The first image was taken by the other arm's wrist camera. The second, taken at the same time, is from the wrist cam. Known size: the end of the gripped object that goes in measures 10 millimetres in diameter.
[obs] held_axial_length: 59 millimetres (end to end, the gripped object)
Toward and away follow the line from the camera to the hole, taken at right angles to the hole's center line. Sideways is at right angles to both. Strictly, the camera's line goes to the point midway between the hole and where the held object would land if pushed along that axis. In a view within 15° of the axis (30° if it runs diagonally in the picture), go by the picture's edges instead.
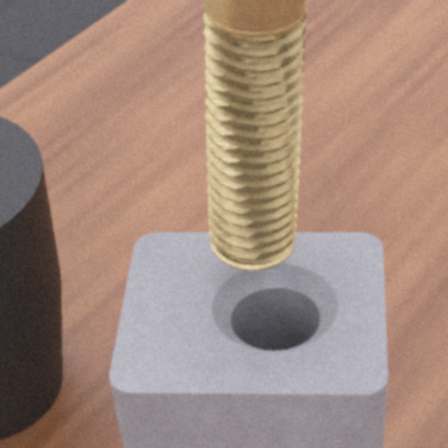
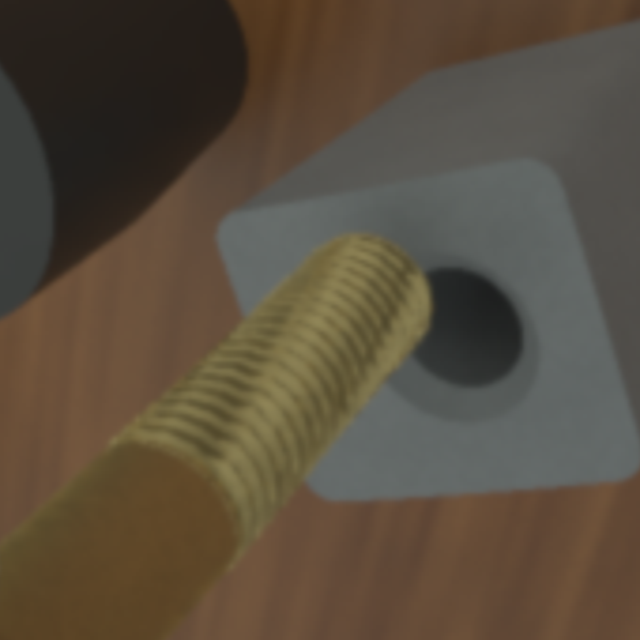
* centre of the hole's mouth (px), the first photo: (274, 305)
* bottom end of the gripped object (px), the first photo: (252, 243)
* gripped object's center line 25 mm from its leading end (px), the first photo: (254, 52)
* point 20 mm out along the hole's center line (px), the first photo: (268, 161)
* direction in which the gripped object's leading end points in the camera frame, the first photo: [-0.03, 0.66, 0.75]
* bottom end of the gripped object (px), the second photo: (369, 292)
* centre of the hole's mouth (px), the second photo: (449, 339)
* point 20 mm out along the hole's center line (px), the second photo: (323, 475)
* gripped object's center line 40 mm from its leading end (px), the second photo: (63, 614)
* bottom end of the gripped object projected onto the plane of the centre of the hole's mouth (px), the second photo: (393, 270)
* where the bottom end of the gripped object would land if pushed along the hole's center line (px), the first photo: (254, 269)

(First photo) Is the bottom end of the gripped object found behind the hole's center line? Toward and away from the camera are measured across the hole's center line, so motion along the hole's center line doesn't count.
yes

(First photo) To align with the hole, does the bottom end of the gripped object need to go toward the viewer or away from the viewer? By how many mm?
toward, 6 mm

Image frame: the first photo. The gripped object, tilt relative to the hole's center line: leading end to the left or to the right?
left

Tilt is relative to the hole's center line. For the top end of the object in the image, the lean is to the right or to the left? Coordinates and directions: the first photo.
right

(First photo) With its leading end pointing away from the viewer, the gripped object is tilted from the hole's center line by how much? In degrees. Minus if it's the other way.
+2

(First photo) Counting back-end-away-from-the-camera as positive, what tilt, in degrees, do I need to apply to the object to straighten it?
2 degrees

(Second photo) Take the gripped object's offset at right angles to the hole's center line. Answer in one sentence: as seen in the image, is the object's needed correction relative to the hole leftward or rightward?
Its needed correction is rightward.
